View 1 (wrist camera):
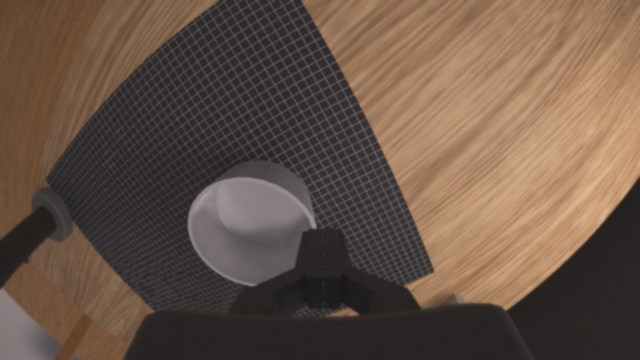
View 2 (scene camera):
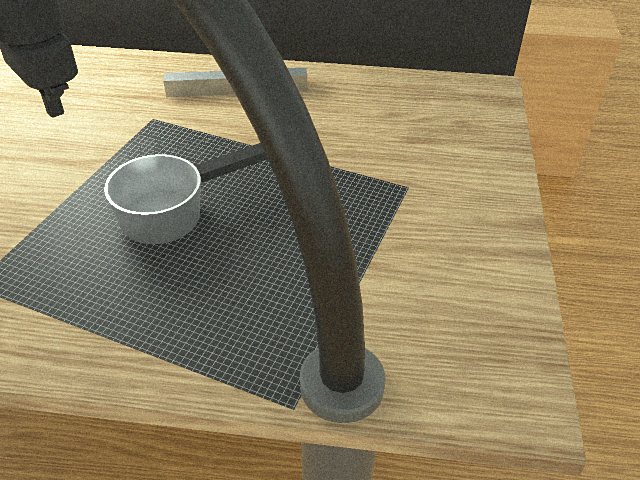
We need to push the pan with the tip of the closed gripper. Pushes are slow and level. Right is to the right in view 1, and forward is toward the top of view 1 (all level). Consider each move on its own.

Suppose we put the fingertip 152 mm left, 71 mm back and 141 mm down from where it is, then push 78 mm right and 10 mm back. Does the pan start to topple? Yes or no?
No

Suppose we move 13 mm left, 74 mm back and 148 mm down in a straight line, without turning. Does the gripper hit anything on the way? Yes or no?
Yes

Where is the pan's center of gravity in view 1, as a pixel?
[257, 225]

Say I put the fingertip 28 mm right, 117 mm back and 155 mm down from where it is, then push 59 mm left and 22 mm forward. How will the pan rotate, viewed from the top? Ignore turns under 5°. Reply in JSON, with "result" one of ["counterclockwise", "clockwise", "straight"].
{"result": "straight"}

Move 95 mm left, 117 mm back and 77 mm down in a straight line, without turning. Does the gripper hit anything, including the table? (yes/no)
no

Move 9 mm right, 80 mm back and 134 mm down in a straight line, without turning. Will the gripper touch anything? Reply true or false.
true
